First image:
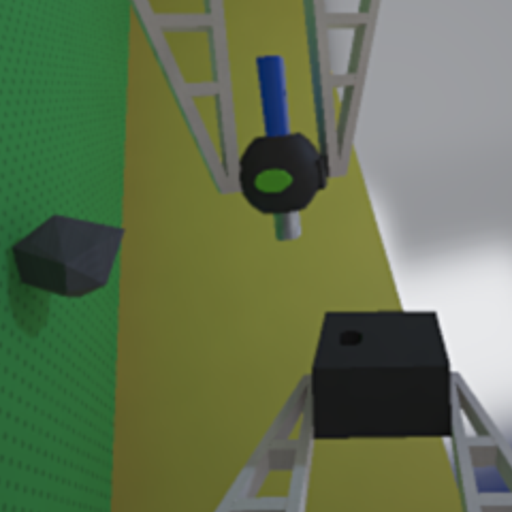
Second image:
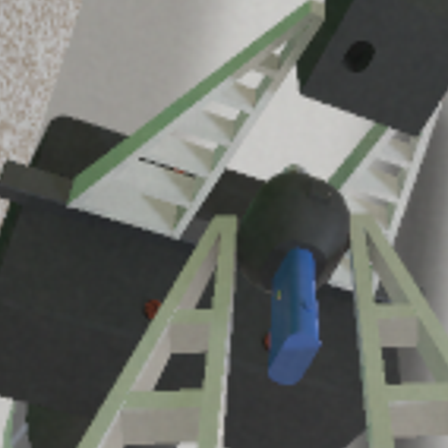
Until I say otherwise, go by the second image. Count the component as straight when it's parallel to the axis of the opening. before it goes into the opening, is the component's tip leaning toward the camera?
no

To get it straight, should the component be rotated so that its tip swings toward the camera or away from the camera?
Toward the camera

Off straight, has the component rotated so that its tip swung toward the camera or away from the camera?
Away from the camera

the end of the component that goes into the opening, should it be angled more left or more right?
left

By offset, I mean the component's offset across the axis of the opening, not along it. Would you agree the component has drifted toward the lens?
No

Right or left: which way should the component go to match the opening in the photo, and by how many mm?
Right, 17.4 mm

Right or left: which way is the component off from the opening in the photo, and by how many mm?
Left, 17.4 mm

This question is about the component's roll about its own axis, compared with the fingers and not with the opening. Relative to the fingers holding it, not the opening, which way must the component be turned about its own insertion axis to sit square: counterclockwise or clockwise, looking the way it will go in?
Counterclockwise

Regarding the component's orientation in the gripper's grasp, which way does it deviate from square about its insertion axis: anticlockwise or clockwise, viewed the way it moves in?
Clockwise

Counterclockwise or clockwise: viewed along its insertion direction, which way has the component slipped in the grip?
It has slipped clockwise in the grip.
